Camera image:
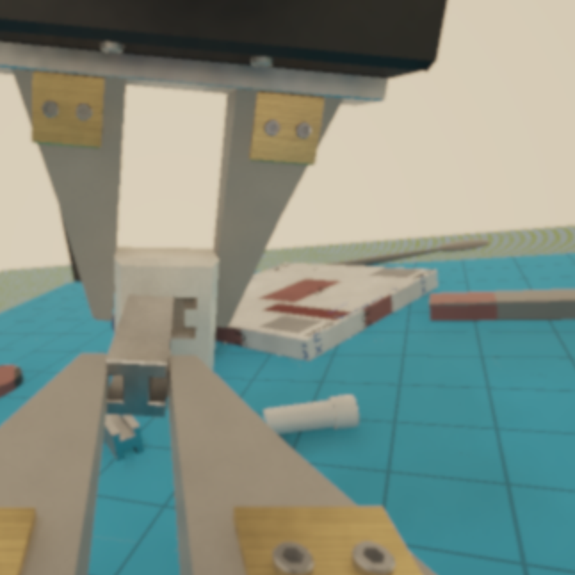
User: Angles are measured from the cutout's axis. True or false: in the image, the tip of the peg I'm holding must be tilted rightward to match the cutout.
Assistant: False
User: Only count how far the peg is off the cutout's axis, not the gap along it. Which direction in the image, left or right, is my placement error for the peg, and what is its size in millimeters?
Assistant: Left, 6.0 mm
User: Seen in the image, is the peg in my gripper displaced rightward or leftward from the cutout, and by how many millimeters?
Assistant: Leftward, 6.0 mm
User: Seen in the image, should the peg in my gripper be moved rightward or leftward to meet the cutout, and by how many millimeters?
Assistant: Rightward, 6.0 mm
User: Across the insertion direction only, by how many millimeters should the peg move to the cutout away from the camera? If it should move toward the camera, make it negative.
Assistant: +3.3 mm
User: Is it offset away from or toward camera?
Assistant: Toward
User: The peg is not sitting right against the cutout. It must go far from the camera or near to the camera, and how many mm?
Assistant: Far from the camera, by 3.3 mm.
